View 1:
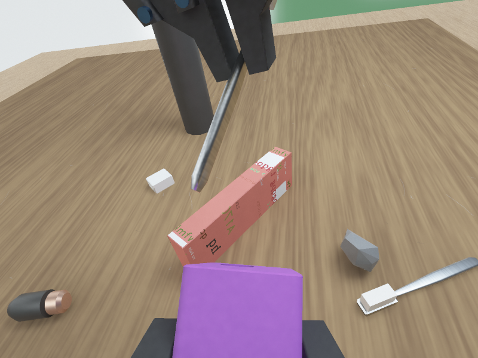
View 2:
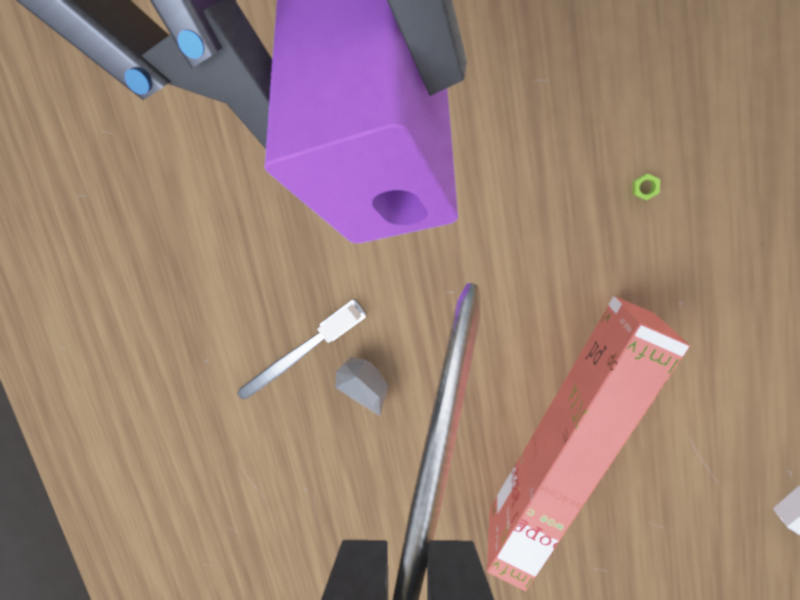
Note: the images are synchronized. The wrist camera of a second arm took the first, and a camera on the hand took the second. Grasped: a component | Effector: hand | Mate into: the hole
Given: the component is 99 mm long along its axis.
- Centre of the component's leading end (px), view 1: [195, 190]
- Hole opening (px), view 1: [237, 265]
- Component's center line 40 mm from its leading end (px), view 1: [236, 80]
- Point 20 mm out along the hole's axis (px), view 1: [242, 201]
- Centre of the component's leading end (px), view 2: [473, 288]
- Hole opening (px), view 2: [400, 208]
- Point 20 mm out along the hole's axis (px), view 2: [403, 298]
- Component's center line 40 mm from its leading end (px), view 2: [420, 534]
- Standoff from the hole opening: 21.8 mm
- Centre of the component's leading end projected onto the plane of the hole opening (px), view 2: [463, 181]
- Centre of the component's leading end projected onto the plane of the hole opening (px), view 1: [186, 261]
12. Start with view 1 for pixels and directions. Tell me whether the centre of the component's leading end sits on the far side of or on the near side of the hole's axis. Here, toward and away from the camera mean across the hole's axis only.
Near side
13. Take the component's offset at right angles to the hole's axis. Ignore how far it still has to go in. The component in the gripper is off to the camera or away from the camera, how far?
To the camera, 1.4 mm.
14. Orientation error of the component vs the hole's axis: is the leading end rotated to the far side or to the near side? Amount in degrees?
Far side, 8°
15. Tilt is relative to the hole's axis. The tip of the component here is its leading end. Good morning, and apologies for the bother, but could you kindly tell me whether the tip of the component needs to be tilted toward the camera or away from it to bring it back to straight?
Toward
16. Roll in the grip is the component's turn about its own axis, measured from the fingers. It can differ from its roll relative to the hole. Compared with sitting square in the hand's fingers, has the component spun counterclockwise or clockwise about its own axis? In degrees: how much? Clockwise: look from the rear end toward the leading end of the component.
Counterclockwise, 17°
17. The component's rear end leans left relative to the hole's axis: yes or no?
No
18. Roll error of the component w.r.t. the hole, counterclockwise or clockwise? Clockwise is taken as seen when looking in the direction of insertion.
Clockwise
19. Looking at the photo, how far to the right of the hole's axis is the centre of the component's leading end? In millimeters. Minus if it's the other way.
-15.4
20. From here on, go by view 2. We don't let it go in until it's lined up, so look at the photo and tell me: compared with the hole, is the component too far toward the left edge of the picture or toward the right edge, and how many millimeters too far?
Toward the right edge, 12.9 mm
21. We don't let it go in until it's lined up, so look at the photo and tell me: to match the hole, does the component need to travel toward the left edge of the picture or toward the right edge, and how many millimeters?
Toward the left edge, 12.9 mm
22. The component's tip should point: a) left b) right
a
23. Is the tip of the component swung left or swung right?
It's swung right.
